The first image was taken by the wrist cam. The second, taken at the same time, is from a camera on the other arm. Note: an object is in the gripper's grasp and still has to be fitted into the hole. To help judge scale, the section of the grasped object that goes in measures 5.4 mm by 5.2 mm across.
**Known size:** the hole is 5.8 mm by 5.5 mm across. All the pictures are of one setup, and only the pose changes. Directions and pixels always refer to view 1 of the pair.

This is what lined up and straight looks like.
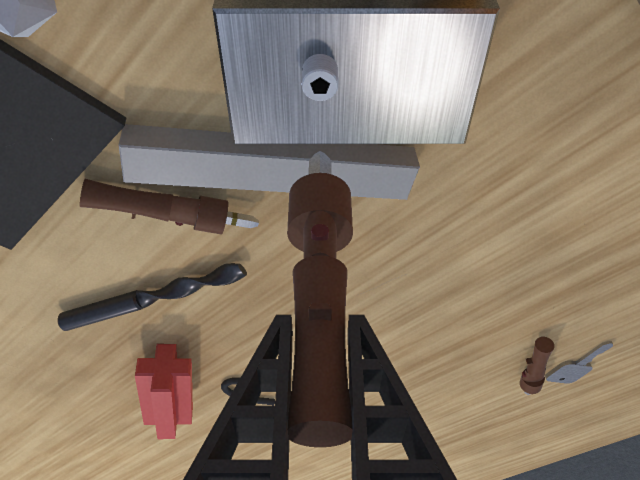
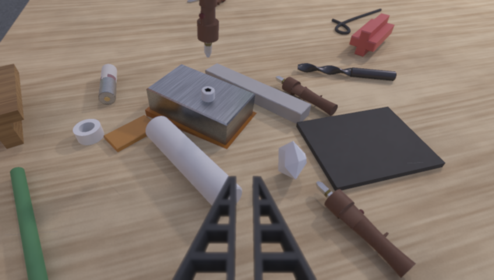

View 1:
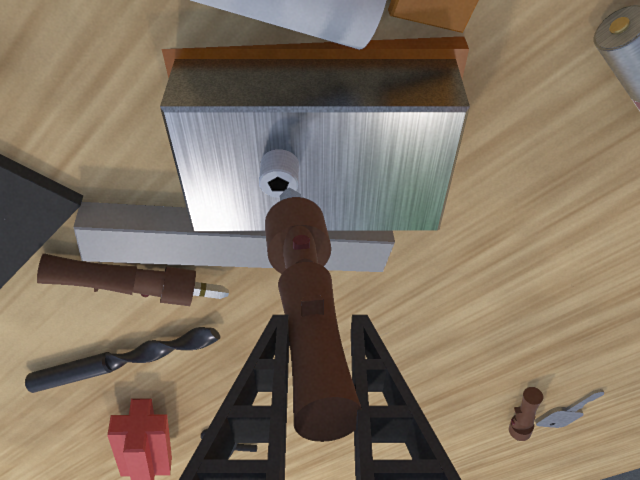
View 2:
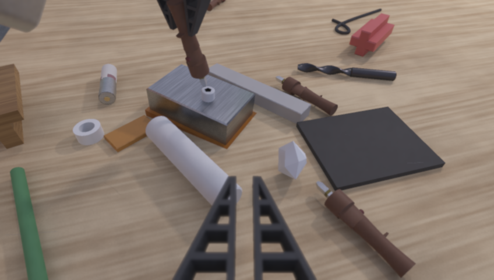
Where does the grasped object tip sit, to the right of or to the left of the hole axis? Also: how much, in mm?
Right, 2.9 mm
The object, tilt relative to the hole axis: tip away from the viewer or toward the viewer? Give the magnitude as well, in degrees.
Away, 14 degrees
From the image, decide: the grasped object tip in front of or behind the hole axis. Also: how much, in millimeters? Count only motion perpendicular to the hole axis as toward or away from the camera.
In front, 0.4 mm
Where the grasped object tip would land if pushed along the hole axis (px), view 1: (289, 184)

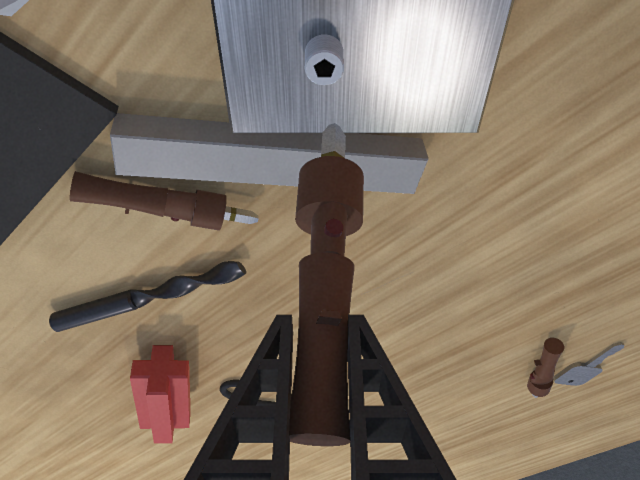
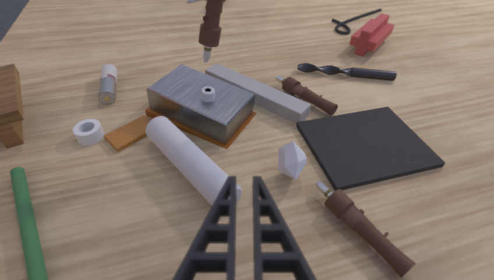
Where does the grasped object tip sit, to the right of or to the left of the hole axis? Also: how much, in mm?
Right, 2.1 mm
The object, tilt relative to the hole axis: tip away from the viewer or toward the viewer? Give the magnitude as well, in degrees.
Toward, 11 degrees
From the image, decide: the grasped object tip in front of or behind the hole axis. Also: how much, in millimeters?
0.0 mm
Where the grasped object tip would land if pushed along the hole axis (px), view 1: (332, 68)
